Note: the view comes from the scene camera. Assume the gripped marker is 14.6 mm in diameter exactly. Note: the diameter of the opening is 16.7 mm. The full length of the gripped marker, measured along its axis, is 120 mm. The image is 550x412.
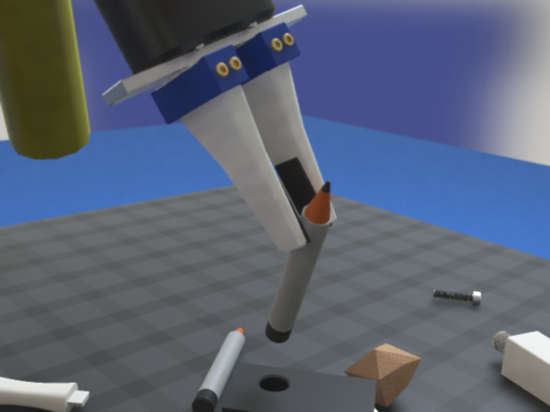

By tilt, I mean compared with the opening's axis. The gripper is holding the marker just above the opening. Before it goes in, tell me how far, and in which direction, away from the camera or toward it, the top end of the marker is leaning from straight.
28 degrees, toward the camera
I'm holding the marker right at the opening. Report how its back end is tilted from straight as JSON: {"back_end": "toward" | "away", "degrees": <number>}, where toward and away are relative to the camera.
{"back_end": "toward", "degrees": 28}
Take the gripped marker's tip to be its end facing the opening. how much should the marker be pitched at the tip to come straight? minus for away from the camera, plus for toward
+28°
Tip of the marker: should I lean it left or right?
Right.
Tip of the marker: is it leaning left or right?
Left.
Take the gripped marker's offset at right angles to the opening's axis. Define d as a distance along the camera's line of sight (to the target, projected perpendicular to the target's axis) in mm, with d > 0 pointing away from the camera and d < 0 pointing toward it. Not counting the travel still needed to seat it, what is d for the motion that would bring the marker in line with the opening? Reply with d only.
-7.4
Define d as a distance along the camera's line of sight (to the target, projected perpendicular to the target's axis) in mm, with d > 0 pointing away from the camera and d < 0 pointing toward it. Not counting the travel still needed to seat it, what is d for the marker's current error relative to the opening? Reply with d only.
7.4
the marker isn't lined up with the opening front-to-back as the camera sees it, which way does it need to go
forward, toward the camera
